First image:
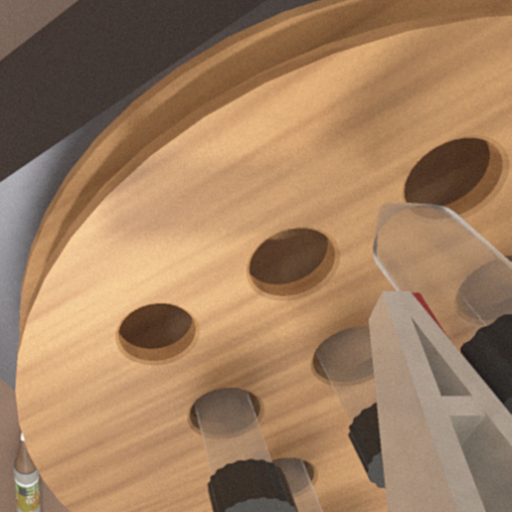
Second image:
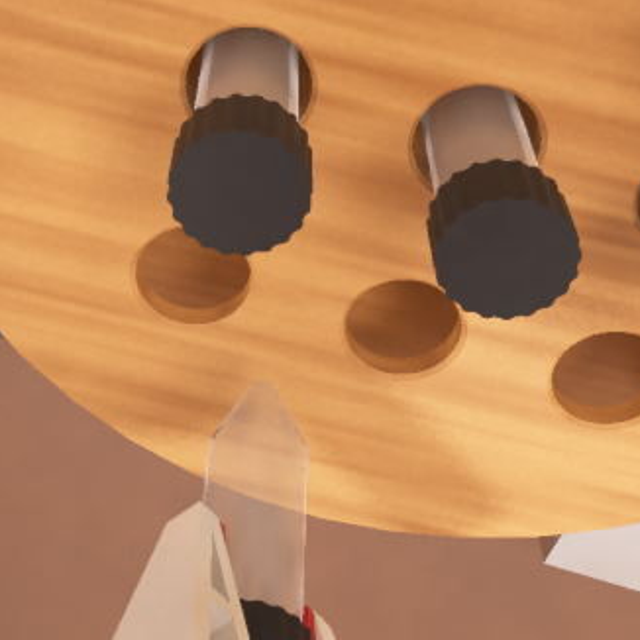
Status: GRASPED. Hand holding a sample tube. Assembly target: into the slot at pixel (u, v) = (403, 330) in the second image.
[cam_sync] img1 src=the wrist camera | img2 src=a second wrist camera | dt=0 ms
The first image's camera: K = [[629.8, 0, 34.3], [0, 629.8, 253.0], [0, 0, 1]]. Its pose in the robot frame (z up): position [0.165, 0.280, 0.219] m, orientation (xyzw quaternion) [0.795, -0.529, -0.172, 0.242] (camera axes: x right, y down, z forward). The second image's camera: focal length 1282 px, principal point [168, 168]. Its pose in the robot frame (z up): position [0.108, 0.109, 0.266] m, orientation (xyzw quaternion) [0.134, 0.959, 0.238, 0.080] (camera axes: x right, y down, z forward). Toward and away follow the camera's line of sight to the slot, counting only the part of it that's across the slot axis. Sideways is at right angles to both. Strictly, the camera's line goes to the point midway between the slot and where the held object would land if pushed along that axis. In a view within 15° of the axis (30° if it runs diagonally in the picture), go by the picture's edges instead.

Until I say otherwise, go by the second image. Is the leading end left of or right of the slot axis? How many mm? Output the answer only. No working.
18.7 mm left

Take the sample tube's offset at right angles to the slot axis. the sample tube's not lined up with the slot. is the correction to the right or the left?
to the right

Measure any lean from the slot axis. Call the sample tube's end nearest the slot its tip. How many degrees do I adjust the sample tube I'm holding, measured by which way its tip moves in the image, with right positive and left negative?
-1.8°

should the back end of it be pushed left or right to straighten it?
right

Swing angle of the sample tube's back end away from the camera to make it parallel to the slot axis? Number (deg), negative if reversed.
-6.6

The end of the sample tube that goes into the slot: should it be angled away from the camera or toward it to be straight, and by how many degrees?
Away from the camera, 6.6°

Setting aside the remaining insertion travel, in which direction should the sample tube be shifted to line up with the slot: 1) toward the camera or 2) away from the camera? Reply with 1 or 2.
1

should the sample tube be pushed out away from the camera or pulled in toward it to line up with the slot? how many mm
pulled in toward the camera, 2.6 mm

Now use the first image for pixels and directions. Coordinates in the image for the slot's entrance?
[292, 265]

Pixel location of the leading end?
[388, 210]

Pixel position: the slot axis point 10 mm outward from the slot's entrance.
[311, 299]

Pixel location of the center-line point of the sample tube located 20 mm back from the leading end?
[448, 275]

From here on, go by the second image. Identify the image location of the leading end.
[262, 387]

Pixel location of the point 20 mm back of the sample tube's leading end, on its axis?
[254, 508]

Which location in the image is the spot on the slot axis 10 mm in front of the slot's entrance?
[408, 377]

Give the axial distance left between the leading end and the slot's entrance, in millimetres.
8.4

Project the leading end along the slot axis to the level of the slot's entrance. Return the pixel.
[264, 349]

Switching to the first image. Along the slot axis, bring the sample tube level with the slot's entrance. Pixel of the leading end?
[366, 185]

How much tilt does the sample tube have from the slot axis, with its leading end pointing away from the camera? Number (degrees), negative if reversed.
6.8

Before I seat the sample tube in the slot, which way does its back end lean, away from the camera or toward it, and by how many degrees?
Toward the camera, by 6.8 degrees.
